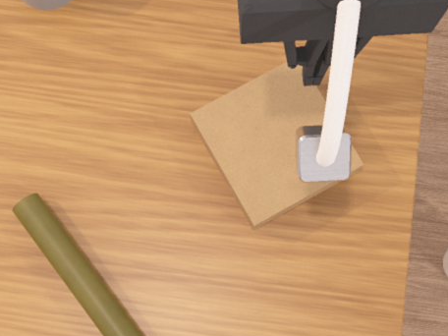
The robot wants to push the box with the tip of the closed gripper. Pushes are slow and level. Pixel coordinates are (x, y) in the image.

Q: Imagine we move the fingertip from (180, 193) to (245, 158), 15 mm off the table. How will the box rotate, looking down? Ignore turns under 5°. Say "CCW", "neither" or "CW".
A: neither
